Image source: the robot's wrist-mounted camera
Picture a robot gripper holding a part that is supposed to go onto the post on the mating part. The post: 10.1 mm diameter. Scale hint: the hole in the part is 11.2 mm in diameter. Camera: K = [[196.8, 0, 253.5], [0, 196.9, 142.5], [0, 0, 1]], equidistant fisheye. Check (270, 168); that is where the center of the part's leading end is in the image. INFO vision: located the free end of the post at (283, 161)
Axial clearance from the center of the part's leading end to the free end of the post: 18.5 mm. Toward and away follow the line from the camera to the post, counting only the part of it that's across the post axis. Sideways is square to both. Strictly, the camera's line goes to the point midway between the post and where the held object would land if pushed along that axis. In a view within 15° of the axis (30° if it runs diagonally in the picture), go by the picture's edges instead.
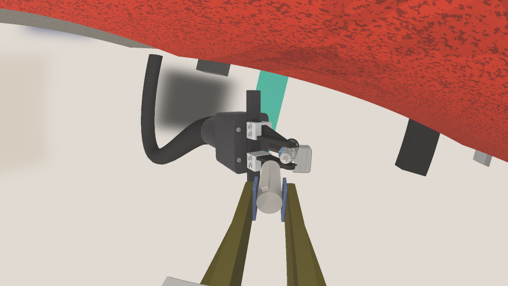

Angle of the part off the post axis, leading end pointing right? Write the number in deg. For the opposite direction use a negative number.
-12
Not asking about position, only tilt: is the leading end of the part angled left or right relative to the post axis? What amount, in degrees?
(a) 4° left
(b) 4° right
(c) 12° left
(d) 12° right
c
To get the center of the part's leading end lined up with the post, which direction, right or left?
right
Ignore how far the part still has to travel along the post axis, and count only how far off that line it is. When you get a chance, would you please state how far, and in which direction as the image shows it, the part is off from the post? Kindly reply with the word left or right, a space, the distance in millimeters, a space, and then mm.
left 6 mm
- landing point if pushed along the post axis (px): (275, 161)
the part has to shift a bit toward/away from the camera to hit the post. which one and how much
toward, 4 mm
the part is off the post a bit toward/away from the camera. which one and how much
away, 4 mm
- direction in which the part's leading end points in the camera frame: [0.09, -0.27, 0.96]
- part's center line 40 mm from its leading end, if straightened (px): (254, 192)
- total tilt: 12°
